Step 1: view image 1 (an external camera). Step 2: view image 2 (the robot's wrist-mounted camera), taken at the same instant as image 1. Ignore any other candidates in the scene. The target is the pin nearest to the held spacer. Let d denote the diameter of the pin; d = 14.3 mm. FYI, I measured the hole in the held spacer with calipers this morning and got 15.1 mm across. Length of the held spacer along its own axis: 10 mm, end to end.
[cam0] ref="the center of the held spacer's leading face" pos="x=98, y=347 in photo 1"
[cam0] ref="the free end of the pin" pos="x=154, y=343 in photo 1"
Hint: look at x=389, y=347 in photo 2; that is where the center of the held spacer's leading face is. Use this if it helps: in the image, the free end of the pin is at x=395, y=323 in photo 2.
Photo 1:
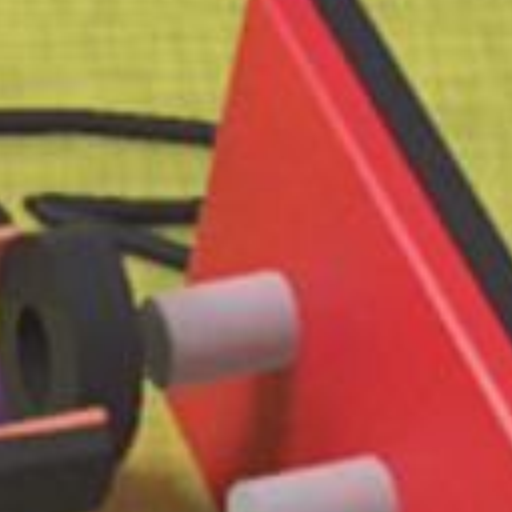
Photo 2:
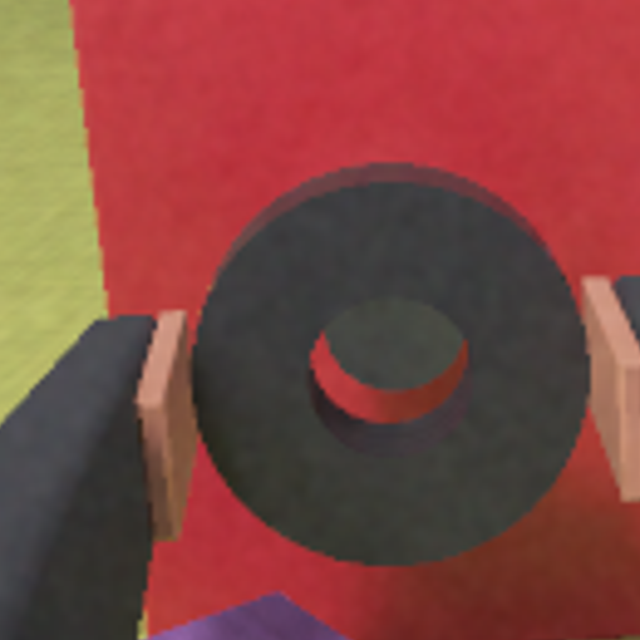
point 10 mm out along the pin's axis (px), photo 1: x=92, y=355
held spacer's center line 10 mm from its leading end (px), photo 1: x=35, y=356
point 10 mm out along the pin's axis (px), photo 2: x=398, y=357
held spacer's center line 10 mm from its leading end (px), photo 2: x=391, y=377
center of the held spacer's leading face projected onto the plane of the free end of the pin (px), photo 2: x=387, y=318
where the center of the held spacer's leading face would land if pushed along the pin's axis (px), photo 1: x=153, y=336
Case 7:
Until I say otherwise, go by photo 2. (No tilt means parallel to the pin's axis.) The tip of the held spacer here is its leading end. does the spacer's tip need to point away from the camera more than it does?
no
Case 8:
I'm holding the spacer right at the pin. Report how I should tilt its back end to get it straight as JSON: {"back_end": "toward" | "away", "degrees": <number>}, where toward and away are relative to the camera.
{"back_end": "away", "degrees": 3.8}
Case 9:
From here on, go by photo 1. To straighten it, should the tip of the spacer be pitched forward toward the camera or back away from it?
The tip should be pitched forward toward the camera.
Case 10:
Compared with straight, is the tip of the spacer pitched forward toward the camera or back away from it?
The tip is pitched back away from the camera.
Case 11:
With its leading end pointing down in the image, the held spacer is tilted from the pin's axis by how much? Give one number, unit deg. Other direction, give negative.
+2.7
